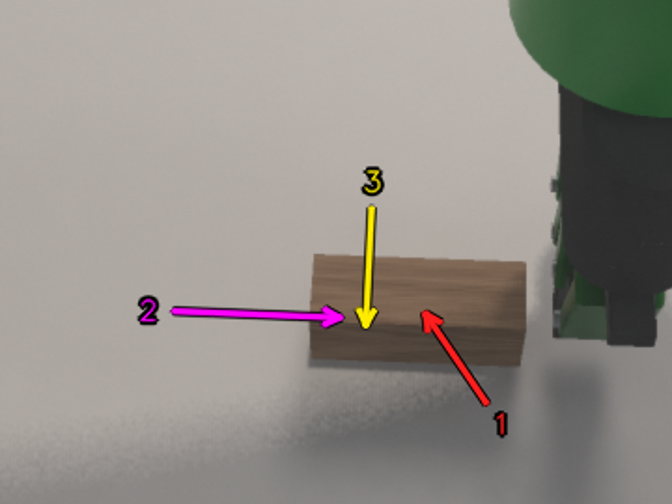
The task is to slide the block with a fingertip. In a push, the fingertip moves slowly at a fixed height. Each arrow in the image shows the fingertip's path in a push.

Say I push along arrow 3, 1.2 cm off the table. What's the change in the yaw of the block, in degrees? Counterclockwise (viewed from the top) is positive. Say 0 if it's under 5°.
43
